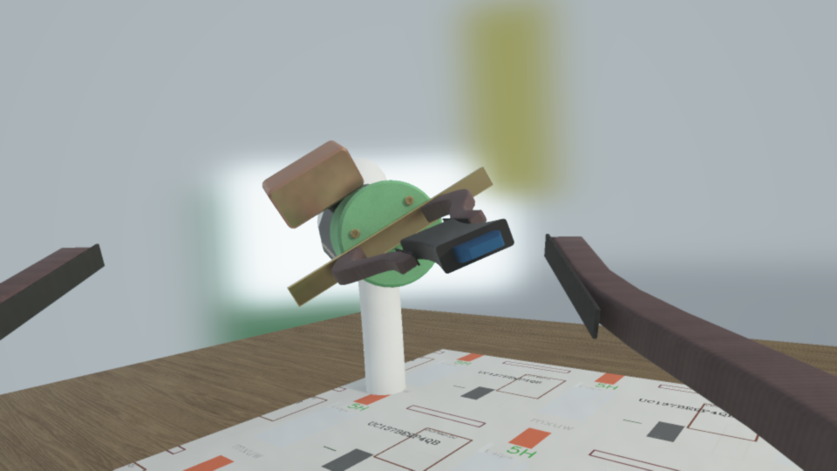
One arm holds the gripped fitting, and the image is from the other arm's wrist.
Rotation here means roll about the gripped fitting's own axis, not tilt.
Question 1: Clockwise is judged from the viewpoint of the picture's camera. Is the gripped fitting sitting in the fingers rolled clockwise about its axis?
Yes
